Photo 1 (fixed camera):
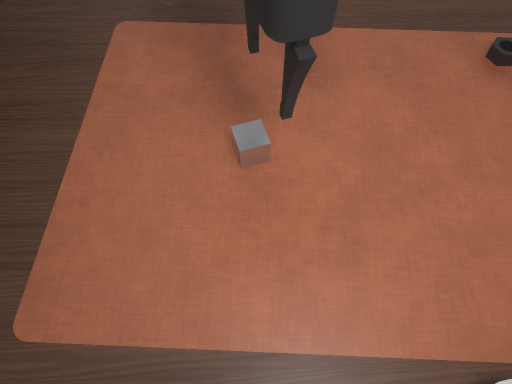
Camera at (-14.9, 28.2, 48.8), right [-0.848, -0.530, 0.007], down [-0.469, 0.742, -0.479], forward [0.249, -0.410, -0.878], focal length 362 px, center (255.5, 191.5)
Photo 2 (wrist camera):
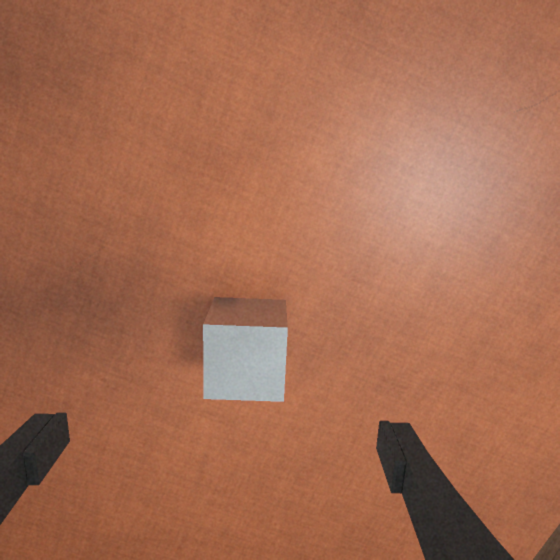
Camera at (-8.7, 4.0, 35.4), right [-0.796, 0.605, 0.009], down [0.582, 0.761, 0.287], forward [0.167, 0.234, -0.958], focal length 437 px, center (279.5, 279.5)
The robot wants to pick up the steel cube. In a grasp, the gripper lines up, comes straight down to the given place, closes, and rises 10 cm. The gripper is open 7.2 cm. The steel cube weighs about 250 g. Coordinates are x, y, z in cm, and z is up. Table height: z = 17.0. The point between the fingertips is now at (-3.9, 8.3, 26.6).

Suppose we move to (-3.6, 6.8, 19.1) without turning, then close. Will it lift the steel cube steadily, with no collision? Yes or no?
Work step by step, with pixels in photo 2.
Open fingertips: (124, 285) and (307, 291)
Their height above the table: 2.1 cm
Way in: clear.
Between the pads: nothing. They close 0.7 cm to the side of it.
Answer: No
